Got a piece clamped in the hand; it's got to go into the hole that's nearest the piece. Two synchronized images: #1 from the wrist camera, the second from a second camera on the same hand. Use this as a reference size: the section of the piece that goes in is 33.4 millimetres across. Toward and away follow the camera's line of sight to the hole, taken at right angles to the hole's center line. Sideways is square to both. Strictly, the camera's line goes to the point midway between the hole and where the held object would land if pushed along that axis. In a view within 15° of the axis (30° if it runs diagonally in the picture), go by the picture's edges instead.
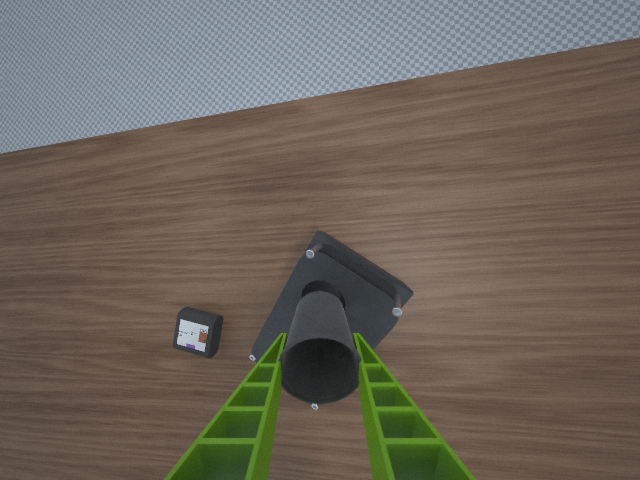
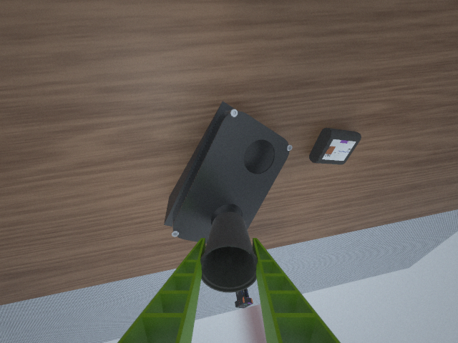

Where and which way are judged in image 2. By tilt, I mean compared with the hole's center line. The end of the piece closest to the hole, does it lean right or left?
It leans right.

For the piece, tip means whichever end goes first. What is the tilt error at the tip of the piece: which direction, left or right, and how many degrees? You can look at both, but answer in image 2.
Right, 17.0°

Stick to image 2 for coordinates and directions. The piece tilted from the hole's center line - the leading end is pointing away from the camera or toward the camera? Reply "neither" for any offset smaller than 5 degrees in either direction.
away

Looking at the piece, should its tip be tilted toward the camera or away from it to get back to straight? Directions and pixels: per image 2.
toward

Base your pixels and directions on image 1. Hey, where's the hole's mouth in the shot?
(322, 301)

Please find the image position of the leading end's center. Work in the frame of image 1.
(319, 311)

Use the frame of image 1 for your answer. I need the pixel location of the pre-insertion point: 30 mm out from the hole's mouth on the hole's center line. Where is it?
(307, 325)

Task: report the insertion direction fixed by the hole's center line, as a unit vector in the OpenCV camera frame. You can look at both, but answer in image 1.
[0.33, -0.26, 0.91]

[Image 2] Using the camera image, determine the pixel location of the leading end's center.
(229, 226)

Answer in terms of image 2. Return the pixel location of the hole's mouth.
(227, 218)

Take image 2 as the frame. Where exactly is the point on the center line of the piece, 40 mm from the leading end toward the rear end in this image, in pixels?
(229, 259)

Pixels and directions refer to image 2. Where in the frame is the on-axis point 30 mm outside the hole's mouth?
(237, 237)

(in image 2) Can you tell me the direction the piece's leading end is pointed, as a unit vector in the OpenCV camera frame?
[0.00, -0.30, 0.95]

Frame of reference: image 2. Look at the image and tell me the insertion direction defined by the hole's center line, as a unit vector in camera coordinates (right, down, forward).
[-0.33, -0.31, 0.89]

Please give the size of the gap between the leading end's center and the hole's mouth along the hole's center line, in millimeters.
12.8 mm

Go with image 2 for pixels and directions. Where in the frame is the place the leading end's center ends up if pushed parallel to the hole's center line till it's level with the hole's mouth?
(225, 219)

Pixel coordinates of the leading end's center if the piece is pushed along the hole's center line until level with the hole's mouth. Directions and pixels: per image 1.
(325, 302)

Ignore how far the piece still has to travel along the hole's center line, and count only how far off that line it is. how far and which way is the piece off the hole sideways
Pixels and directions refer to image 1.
2.2 mm right

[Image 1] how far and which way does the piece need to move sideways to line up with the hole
2.2 mm left
